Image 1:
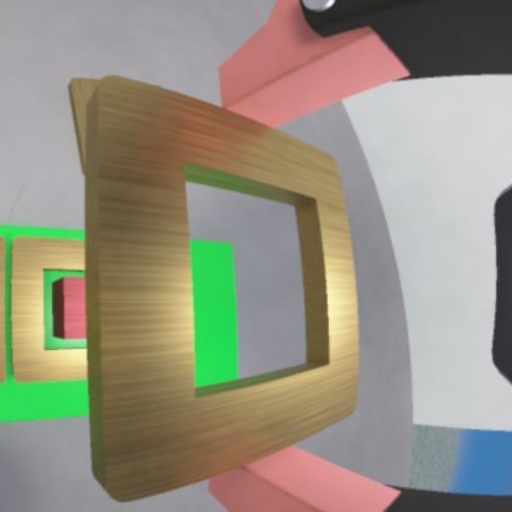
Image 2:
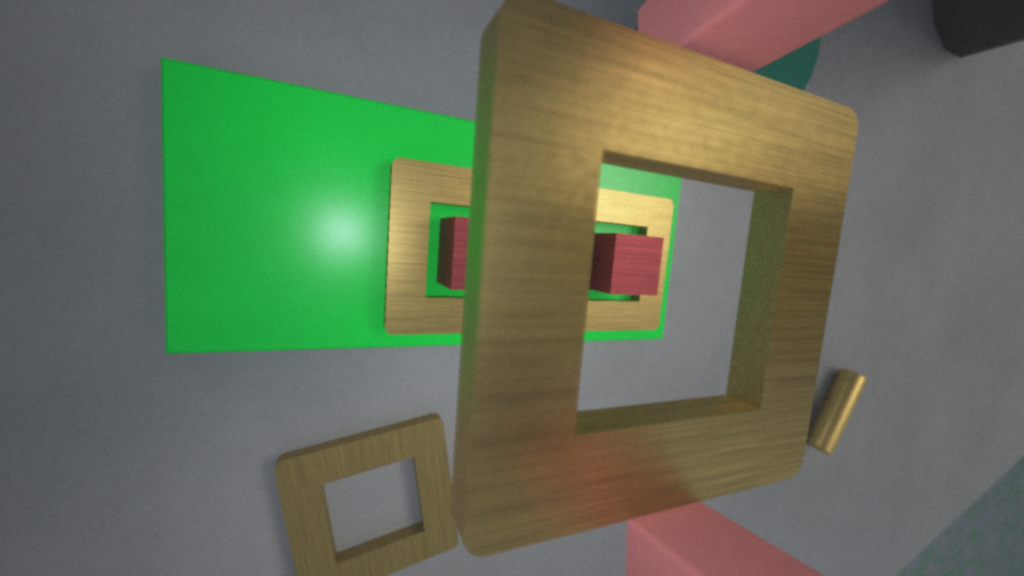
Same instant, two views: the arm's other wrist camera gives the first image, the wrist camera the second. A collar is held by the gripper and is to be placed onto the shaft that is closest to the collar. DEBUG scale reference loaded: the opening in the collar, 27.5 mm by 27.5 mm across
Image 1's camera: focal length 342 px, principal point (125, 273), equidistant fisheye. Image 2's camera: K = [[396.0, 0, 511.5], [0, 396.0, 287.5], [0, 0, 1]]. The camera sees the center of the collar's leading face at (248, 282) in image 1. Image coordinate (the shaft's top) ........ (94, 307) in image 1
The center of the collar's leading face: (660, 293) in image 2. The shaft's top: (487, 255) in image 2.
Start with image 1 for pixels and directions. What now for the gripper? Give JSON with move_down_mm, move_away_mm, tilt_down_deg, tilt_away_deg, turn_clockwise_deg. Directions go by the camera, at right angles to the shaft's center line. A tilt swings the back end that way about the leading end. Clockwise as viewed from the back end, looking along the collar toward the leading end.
{"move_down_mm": 0.9, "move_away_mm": -1.2, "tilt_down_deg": 0, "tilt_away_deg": 0, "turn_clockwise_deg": 0}

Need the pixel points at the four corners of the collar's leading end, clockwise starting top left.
(85, 93), (316, 165), (335, 408), (92, 487)

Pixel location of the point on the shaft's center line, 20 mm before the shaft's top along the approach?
(119, 305)

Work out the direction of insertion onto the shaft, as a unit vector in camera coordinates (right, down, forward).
[-0.41, 0.13, 0.90]

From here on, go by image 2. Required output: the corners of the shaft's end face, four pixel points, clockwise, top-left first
(455, 216), (522, 223), (517, 291), (450, 289)

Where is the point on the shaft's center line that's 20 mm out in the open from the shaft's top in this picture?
(517, 260)

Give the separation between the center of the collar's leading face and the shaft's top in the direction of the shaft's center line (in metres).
0.065

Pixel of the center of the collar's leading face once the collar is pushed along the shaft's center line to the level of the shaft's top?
(483, 259)

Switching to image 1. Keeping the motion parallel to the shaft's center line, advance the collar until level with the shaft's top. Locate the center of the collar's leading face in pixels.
(97, 304)
